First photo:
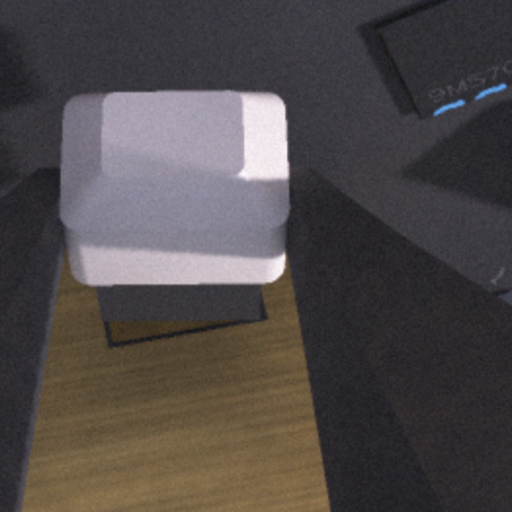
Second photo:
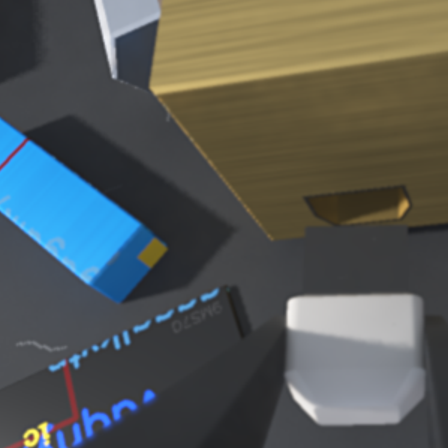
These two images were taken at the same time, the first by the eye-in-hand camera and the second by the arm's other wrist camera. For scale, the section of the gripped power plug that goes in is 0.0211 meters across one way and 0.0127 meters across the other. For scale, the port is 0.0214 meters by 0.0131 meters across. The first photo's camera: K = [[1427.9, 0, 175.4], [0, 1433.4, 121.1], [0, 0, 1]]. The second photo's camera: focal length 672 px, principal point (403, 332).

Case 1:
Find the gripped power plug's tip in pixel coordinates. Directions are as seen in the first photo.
(180, 277)
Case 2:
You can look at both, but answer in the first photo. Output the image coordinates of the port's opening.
(179, 289)
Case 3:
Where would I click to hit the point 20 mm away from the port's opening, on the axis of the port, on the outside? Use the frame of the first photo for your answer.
(177, 216)
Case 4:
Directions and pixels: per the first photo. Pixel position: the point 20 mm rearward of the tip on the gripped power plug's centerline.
(176, 210)
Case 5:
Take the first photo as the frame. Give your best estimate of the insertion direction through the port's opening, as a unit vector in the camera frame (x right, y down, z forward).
[0.01, 0.58, 0.82]
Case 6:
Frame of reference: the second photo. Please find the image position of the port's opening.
(361, 207)
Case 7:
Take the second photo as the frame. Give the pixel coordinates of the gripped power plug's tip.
(358, 241)
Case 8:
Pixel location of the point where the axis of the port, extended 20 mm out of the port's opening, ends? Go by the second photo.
(360, 288)
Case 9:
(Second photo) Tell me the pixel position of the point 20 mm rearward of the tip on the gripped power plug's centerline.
(357, 325)
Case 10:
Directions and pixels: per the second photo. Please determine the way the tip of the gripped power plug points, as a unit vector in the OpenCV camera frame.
[-0.02, -0.91, 0.42]
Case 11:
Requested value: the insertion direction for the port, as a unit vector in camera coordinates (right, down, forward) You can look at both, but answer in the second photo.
[-0.01, -0.94, 0.34]
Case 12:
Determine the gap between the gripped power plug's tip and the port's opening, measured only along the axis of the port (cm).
1.1
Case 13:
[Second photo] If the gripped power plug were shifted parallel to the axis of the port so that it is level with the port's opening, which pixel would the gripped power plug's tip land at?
(358, 198)
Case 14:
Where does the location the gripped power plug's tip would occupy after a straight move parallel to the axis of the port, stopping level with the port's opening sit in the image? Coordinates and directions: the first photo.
(180, 314)
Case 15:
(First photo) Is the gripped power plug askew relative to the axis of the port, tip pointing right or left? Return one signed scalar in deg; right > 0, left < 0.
1
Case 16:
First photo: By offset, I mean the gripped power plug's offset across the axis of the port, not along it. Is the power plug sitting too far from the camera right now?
No
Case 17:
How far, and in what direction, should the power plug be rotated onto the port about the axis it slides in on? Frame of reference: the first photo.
11 degrees counterclockwise
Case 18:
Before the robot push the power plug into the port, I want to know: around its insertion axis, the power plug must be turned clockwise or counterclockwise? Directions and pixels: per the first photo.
Counterclockwise
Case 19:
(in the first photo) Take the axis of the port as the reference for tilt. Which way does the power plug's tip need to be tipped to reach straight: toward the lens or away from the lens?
Toward the lens, by 5°.
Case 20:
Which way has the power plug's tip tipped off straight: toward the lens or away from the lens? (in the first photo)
Away from the lens, by 5°.
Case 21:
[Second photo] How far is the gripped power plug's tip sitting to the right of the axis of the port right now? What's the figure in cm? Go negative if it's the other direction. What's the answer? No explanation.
-0.1
